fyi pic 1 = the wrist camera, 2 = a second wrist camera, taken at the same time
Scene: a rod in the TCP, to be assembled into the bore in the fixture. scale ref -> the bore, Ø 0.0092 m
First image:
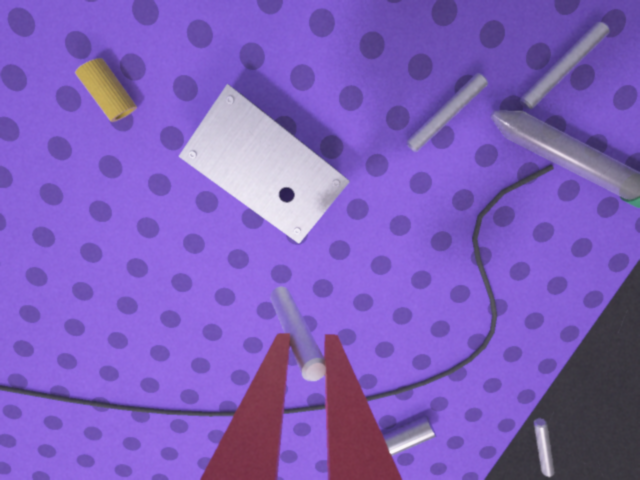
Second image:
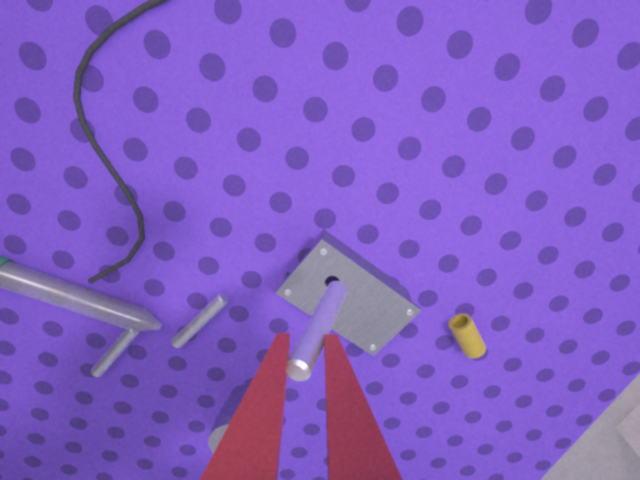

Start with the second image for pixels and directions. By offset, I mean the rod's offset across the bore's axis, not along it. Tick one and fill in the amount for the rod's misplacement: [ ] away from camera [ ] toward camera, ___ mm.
Toward camera, 31 mm
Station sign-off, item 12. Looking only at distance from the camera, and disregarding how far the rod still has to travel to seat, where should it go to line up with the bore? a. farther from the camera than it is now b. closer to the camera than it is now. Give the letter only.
a
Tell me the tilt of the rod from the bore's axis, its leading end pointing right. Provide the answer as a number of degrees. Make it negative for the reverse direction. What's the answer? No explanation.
17.1
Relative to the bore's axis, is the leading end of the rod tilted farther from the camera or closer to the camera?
farther
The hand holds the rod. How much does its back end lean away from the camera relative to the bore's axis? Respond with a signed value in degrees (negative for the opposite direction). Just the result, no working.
-2.1
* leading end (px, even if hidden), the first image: [279, 294]
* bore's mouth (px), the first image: [286, 194]
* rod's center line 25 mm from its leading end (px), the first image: [293, 324]
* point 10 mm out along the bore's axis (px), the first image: [285, 199]
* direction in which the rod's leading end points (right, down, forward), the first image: [-0.32, -0.32, 0.89]
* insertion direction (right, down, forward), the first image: [-0.02, -0.33, 0.94]
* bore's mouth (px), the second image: [332, 282]
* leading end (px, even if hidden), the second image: [337, 288]
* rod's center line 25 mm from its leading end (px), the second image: [321, 320]
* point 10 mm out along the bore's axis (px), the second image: [332, 291]
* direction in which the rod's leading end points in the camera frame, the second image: [0.28, -0.38, 0.88]
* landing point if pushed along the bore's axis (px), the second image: [333, 235]
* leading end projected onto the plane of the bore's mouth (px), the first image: [288, 247]
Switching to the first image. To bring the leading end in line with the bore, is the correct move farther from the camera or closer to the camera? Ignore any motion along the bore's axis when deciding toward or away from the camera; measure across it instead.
closer
